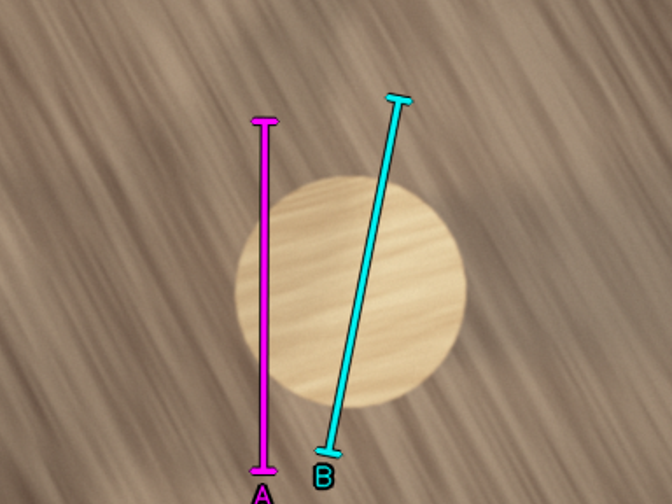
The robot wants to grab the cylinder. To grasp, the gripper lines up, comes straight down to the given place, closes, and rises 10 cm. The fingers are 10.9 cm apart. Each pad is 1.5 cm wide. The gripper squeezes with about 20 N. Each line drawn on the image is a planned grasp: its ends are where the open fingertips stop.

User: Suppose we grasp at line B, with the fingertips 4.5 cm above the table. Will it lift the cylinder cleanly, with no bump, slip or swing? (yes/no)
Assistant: yes
